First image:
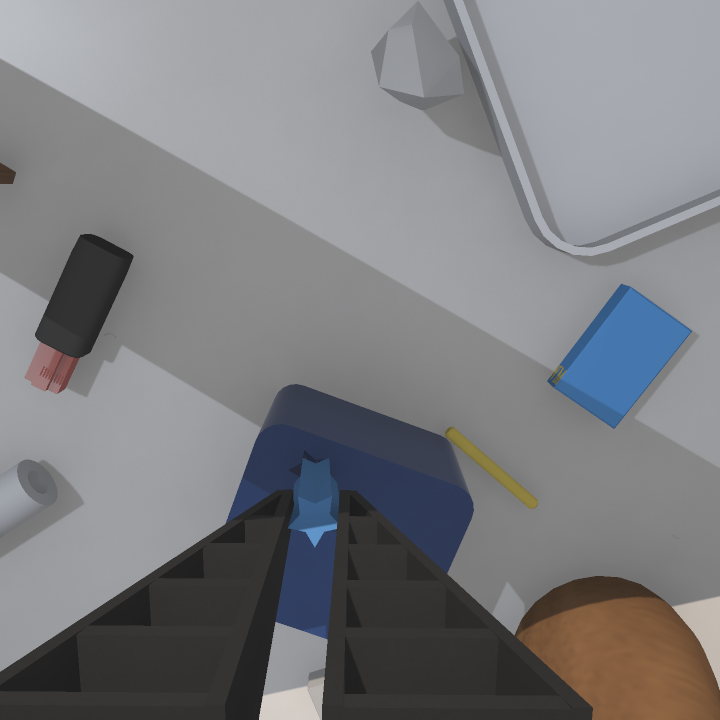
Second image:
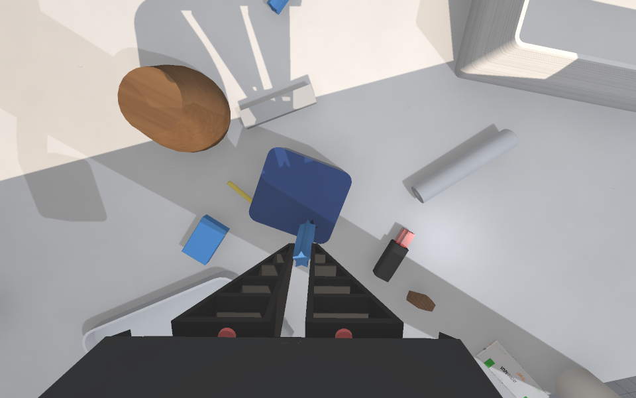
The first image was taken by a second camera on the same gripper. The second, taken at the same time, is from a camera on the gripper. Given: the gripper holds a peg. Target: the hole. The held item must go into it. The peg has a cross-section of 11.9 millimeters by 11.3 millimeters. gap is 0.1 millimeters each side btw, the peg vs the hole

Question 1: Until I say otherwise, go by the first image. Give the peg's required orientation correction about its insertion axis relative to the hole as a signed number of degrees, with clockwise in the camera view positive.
20°
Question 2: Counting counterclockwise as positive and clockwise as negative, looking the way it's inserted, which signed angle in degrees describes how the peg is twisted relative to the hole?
20°
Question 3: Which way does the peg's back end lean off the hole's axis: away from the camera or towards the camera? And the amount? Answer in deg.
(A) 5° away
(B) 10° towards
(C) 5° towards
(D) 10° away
B
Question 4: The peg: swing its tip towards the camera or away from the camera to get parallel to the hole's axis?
towards
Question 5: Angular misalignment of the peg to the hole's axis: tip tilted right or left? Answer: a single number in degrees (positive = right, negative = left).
-2
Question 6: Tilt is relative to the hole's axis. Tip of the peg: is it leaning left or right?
Left.
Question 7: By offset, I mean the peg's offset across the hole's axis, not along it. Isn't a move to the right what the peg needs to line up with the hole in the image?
No
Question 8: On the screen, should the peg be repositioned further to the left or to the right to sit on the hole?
It should be repositioned further to the left.
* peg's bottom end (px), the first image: (315, 475)
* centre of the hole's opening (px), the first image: (310, 471)
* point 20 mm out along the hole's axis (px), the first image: (305, 499)
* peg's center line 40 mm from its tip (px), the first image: (315, 513)
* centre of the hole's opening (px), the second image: (310, 226)
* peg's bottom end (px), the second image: (307, 226)
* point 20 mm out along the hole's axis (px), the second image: (309, 235)
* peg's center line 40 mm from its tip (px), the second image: (302, 255)
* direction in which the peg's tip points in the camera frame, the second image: [0.05, -0.34, 0.94]
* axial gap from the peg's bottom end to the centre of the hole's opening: 2.1 mm
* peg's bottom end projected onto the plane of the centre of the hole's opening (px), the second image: (308, 226)
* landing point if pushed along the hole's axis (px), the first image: (316, 472)
